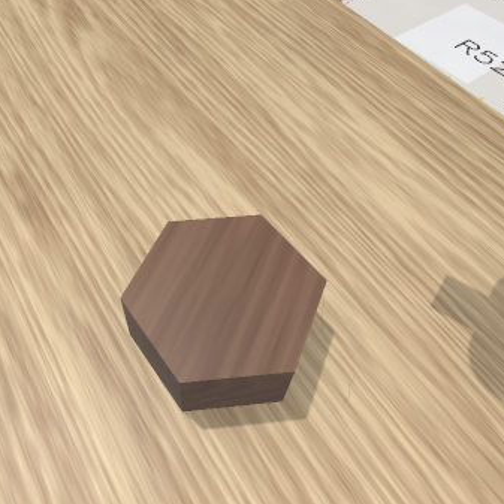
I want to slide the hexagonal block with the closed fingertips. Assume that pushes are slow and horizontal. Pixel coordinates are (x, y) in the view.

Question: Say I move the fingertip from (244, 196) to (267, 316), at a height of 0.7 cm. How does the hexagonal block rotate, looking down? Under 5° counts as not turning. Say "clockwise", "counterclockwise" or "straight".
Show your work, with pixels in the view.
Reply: In the view, it goes mostly down.
The center of mass is at (223, 308). Projected to the push's height, it's at (222, 317).
The push's line passes right of the center of mass.
Pushing down, right of the center of mass, turns it clockwise.
Answer: clockwise
